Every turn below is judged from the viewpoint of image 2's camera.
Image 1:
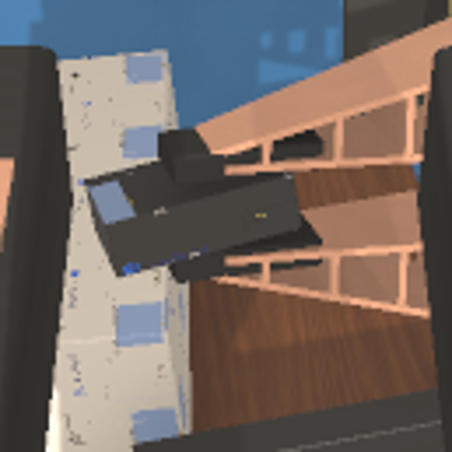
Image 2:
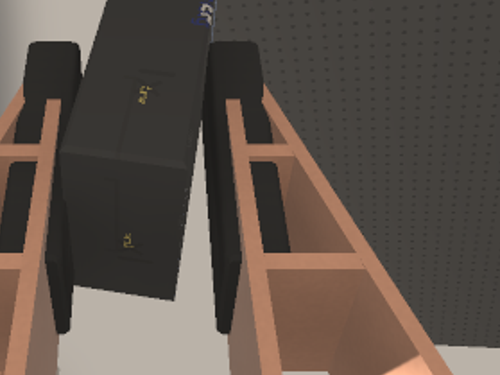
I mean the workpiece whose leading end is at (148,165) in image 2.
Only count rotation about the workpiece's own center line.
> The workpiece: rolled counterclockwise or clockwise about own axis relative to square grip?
Clockwise
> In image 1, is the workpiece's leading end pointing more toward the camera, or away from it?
Toward
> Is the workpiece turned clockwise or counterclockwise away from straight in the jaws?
Clockwise
